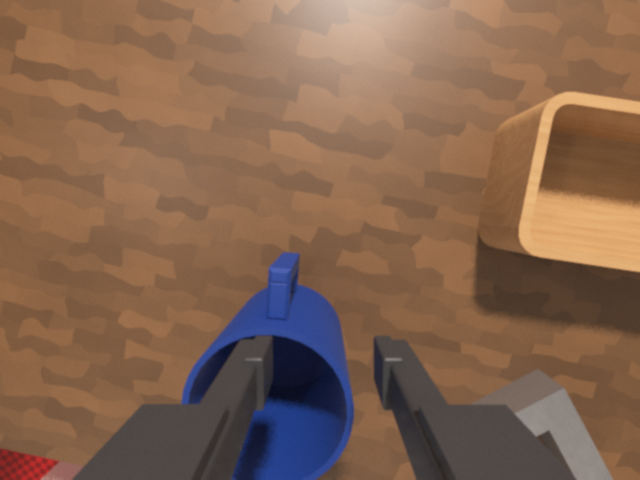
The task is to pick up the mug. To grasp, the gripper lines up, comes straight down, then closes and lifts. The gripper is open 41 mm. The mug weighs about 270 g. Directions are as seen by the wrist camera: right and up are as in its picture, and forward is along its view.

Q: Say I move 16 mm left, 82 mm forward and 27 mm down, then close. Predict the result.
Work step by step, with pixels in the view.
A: Open fingertips: (267, 353) and (328, 353)
Their height above the table: 47 mm
Way in: a finger hits the mug at (343, 393).
Answer: A finger hits the mug on the way in.

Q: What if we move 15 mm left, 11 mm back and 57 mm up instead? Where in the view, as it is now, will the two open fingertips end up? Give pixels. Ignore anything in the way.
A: (227, 214) and (337, 214)

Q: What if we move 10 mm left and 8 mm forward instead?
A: (253, 350) and (348, 350)

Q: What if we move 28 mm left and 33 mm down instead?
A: (204, 438) and (304, 438)

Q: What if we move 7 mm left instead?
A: (256, 357) and (357, 357)

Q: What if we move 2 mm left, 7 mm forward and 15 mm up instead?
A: (271, 315) and (366, 315)

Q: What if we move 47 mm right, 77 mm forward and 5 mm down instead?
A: (363, 321) and (426, 321)

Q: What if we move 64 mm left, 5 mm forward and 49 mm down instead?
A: (124, 469) and (221, 469)

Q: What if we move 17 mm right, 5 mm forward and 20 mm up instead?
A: (315, 305) and (412, 305)
